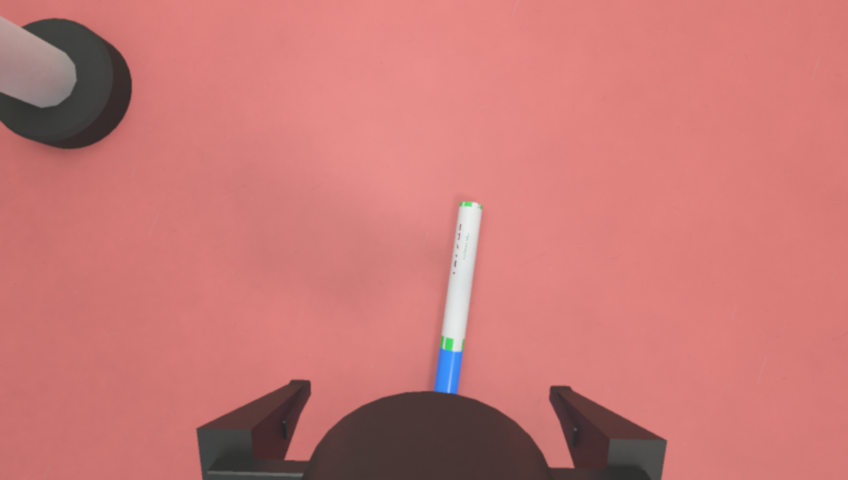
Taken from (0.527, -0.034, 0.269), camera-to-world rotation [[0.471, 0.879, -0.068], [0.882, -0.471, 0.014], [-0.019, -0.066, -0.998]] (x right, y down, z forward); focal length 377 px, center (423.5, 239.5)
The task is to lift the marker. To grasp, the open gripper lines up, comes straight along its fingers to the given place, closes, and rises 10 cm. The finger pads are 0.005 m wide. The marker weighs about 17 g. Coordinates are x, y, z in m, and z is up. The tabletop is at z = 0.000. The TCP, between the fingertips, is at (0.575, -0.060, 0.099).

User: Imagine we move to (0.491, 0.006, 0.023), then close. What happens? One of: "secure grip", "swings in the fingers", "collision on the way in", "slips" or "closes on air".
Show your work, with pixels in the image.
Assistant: Open fingertips: (379, 187) and (538, 189)
Their height above the table: 0.023 m
Way in: clear.
Between the pads: nothing. They close 0.025 m to the side of it.
Answer: closes on air

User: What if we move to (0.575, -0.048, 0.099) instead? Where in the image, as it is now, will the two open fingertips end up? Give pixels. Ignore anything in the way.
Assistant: (335, 374) and (573, 379)

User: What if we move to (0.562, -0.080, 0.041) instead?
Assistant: (304, 352) and (479, 355)
